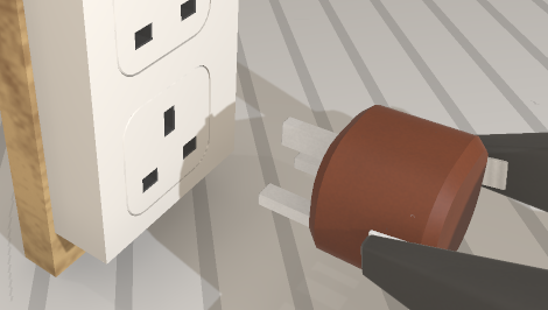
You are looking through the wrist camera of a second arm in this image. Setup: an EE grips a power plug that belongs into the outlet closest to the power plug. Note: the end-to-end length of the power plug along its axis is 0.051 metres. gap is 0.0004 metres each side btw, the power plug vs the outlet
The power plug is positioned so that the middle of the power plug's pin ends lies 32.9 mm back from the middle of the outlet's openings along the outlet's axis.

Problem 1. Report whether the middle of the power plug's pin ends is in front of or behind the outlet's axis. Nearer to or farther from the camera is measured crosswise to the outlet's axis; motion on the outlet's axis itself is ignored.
behind
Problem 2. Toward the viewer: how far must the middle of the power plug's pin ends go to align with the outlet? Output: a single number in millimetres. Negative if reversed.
+8.7
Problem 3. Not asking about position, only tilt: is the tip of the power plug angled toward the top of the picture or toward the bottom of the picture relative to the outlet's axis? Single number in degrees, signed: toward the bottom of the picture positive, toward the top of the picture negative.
0
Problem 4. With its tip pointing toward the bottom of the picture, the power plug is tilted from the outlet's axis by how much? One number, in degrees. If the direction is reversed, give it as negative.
0
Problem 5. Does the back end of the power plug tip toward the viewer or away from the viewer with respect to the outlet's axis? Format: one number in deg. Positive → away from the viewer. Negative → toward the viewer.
0
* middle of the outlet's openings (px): (170, 139)
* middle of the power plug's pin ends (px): (282, 150)
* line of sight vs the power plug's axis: 69 degrees
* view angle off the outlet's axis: 60 degrees
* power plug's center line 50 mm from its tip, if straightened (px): (456, 218)
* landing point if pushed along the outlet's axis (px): (193, 115)
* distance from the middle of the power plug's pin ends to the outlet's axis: 13.6 mm
